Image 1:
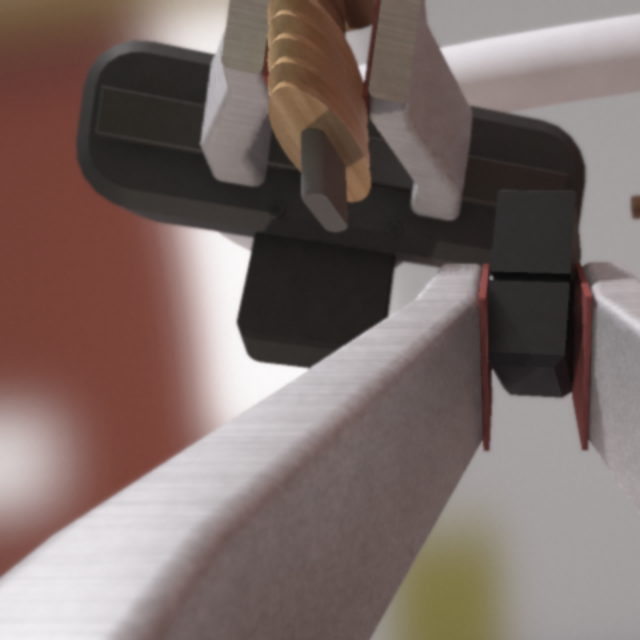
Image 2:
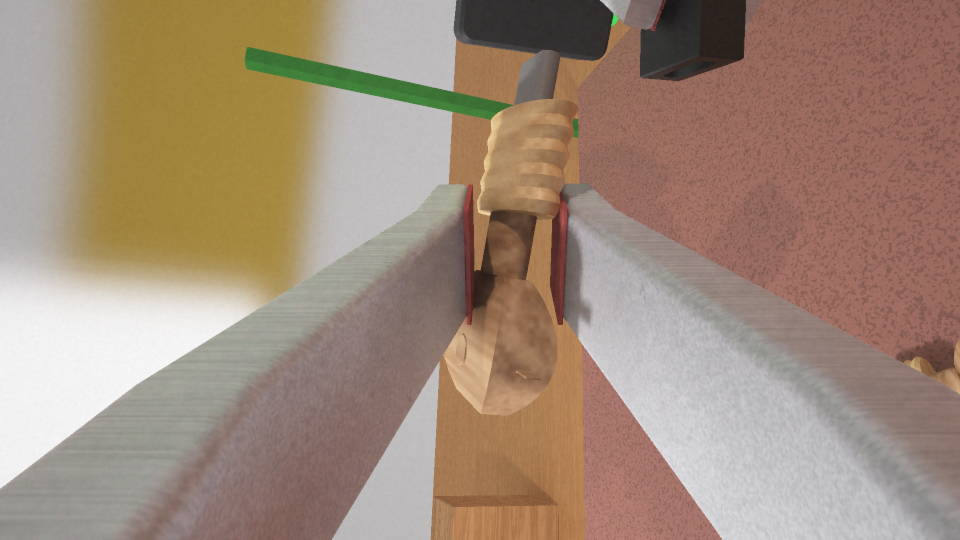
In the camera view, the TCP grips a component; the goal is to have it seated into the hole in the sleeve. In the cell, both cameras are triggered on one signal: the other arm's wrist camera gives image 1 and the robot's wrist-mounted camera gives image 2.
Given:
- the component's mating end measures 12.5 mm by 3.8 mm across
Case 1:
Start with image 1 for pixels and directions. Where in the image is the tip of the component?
[325, 213]

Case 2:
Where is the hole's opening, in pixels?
[543, 221]

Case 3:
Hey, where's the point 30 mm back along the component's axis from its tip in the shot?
[320, 50]

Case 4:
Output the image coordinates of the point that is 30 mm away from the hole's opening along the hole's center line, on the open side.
[557, 45]

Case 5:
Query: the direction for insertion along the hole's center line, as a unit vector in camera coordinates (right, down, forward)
[-0.09, 0.96, -0.27]

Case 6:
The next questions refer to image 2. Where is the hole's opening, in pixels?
[688, 69]

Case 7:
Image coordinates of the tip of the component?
[540, 60]

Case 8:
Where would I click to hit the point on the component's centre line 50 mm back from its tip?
[494, 323]

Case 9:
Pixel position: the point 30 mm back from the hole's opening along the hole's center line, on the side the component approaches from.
[683, 216]

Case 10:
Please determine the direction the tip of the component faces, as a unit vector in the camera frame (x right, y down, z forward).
[0.17, -0.98, -0.03]

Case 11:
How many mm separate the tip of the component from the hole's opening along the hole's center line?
0.6 mm

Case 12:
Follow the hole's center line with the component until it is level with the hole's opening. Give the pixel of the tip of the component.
[540, 57]

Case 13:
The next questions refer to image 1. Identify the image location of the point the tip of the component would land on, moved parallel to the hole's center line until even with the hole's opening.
[325, 216]

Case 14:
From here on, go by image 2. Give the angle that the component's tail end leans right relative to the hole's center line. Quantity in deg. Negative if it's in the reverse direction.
-9.0

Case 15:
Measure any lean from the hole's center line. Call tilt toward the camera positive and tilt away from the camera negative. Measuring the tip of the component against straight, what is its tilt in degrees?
-6.5°

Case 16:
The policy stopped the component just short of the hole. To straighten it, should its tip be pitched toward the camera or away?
Its tip should be pitched toward the camera.

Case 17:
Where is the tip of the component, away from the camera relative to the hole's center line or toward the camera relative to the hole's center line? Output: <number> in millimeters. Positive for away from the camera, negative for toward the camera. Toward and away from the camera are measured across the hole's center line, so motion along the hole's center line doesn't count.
-17.0

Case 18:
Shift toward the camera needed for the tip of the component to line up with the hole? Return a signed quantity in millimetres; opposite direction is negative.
-17.0

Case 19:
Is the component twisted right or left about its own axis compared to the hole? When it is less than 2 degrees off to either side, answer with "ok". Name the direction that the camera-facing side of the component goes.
ok

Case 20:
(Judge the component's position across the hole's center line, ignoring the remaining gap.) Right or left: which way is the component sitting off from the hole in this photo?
left

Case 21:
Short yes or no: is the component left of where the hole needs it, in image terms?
Yes

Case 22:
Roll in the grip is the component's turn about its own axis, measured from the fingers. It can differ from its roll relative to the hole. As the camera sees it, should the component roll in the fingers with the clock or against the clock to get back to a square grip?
against the clock

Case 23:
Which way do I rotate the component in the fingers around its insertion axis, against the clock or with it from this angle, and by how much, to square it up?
Against the clock, 20.2°
